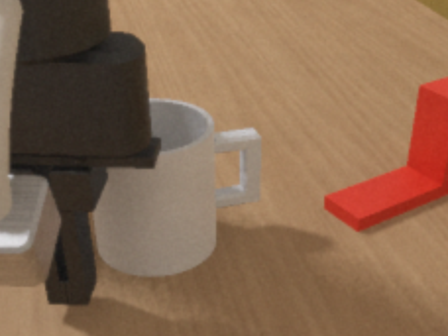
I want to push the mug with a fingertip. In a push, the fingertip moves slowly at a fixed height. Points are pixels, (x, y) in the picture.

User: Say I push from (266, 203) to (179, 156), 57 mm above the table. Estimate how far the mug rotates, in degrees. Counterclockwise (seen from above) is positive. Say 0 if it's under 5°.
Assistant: 19
